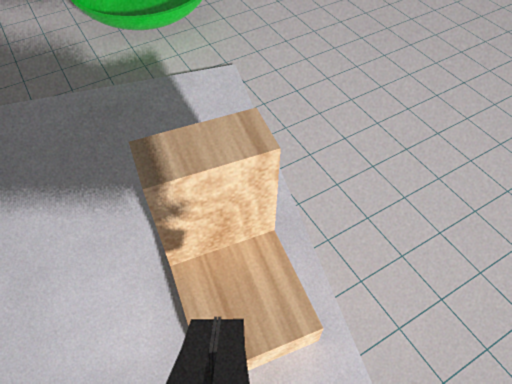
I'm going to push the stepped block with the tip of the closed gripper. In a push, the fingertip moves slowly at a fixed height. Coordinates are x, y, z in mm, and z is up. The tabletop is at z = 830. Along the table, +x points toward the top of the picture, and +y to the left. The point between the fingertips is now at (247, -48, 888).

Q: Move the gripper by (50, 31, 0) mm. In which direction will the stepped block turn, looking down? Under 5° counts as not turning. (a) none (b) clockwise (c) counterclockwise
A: b
